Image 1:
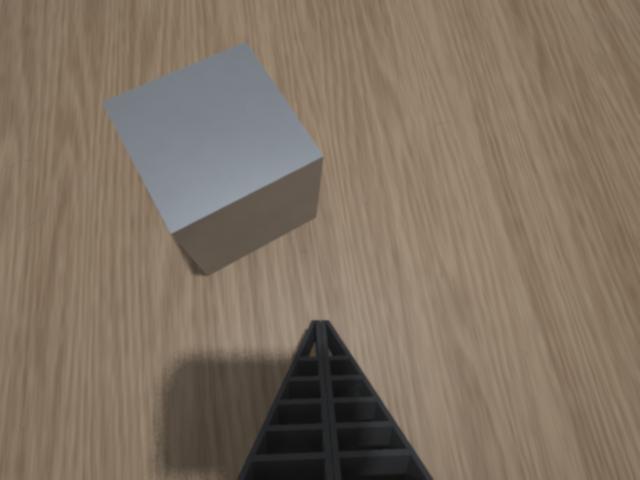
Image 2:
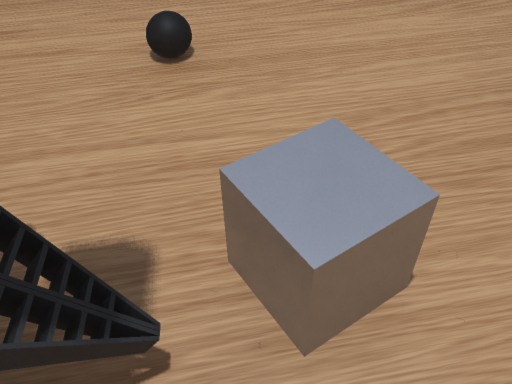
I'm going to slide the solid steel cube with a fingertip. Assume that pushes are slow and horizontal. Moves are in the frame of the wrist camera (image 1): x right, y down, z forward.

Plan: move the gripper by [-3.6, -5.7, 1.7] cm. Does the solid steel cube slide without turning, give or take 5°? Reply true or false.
true
